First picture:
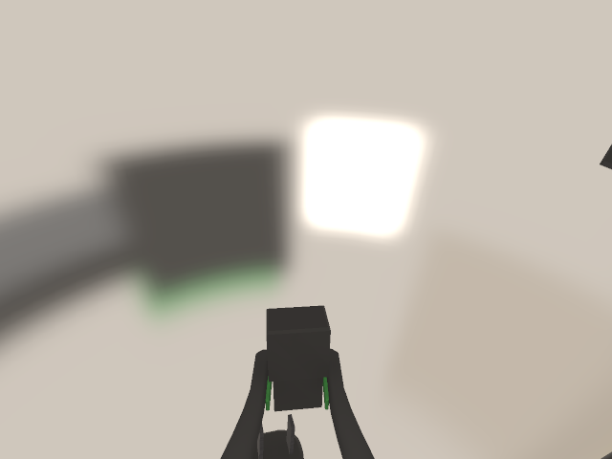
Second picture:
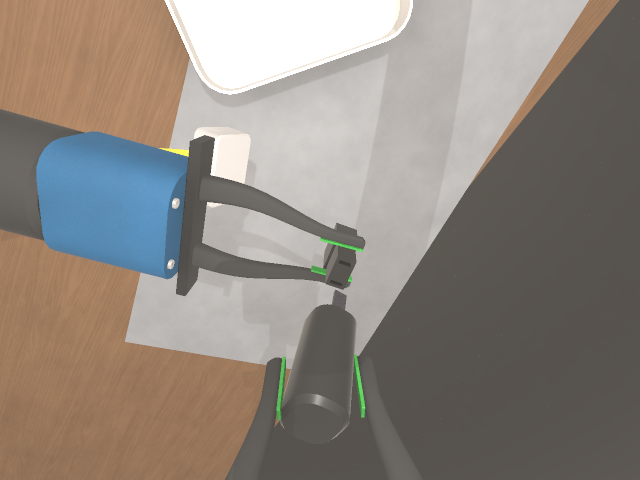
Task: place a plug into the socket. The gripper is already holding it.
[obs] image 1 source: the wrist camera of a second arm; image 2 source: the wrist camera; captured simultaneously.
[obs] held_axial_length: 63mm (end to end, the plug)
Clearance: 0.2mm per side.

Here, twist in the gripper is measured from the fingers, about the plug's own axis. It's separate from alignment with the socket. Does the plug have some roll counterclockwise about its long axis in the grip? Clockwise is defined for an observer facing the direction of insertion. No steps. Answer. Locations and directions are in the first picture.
No
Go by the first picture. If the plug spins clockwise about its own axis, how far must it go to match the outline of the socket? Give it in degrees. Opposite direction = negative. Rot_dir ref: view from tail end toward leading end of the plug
-9
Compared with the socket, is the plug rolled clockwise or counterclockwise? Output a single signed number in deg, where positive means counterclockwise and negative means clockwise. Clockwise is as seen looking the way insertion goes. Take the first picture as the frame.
-9
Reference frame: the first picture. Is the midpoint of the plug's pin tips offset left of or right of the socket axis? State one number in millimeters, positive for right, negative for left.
-8
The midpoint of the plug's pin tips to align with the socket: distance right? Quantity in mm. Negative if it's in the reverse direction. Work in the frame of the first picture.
8
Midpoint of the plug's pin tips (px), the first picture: (276, 423)
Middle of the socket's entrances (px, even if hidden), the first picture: (297, 397)
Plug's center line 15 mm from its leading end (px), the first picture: (274, 449)
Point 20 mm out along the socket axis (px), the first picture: (297, 431)
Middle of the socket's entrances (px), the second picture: (340, 273)
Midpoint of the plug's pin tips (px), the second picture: (333, 301)
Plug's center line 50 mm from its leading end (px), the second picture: (318, 389)
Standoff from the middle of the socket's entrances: 14 mm
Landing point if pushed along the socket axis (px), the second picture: (334, 286)
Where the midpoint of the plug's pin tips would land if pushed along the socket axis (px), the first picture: (275, 400)
